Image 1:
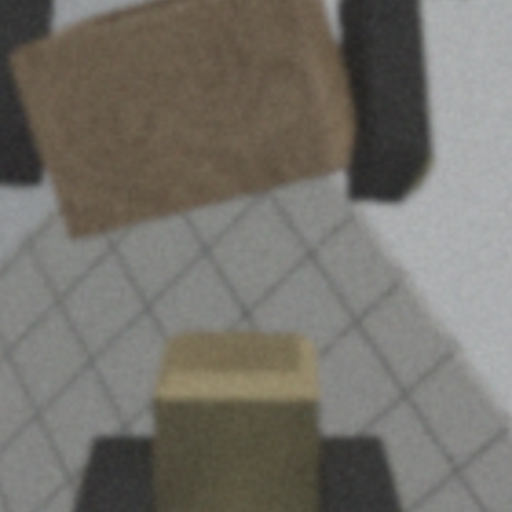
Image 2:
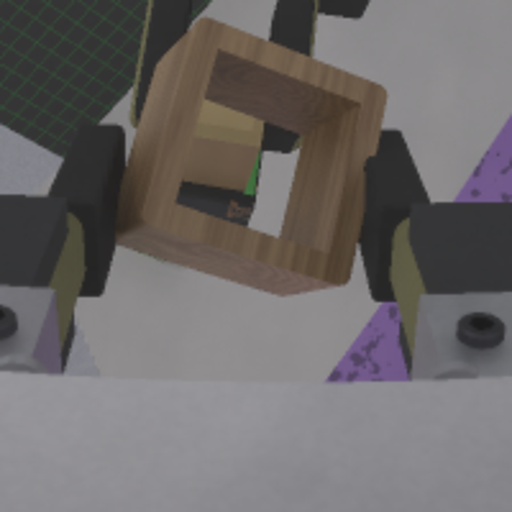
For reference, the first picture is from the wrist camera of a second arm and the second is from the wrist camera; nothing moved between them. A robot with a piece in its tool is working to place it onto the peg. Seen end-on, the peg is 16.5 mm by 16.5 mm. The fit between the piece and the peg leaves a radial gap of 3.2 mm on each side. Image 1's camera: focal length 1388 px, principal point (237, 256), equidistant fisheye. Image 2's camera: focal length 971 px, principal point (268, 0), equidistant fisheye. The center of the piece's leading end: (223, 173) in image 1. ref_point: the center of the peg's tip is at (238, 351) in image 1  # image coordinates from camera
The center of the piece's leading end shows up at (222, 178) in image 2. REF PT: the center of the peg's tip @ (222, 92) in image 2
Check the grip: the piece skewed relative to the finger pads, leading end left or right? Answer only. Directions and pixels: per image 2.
left
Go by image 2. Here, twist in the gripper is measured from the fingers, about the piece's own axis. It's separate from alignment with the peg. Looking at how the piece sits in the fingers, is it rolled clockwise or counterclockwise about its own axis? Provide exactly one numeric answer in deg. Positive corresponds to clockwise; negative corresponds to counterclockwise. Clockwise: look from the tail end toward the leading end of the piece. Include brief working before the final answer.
Across its leading end, its midline runs from (131, 146) to (309, 208)
Square in the fingers, that would run from (127, 169) to (312, 186)
So it's rolled about 14° clockwise
Answer: 14
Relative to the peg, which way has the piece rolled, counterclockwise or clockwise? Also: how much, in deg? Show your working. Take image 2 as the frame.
Across its leading end, its midline runs from (131, 146) to (309, 208)
Matched to the peg, that would run from (129, 155) to (311, 199)
So it's rolled about 6° clockwise
Answer: clockwise, 6°
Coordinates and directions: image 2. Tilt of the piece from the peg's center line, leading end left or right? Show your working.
Leading end at (222, 178)
20 mm back along its center line: (271, 152)
If it were straight, that would be at (231, 143)
The difference has a component of 41.0 px right
At about 7.26 px/mm, that's 41.0 / 7.26 = 5.6 mm
Its tail end leans asin(5.6 / 20) = 16° that way, so its leading end points left
Answer: left
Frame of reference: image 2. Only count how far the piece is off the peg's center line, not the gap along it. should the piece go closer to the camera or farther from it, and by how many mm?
farther from the camera, 19.1 mm
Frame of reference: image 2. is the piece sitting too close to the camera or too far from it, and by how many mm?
too close to the camera, 19.1 mm
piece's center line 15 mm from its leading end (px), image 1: (185, 48)
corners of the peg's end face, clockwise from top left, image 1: (181, 331), (298, 332), (299, 372), (173, 371)
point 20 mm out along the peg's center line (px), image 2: (230, 51)
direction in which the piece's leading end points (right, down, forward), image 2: [-0.38, 0.34, 0.86]
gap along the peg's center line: 14.5 mm
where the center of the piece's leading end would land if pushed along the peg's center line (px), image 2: (217, 198)
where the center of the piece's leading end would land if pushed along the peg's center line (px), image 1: (223, 295)
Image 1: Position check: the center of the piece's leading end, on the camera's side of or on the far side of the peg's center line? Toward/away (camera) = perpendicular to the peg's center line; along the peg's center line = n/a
far side
